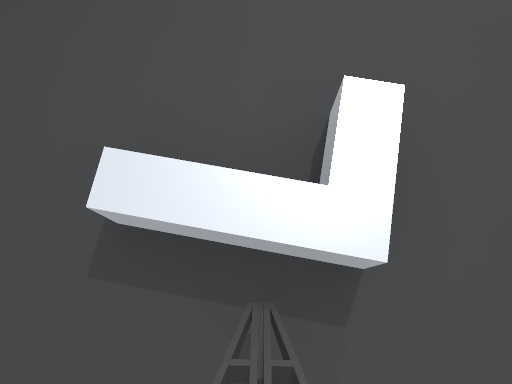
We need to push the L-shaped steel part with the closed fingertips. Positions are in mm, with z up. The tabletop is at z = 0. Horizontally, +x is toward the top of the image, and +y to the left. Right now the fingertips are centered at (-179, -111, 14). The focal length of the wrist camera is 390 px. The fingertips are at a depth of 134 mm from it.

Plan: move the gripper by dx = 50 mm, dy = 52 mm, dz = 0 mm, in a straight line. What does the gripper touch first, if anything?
The L-shaped steel part

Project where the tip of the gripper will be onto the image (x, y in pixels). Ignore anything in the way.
(124, 170)

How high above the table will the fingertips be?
14 mm

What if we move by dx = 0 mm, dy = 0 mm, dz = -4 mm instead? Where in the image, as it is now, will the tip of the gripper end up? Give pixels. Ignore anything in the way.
(261, 307)
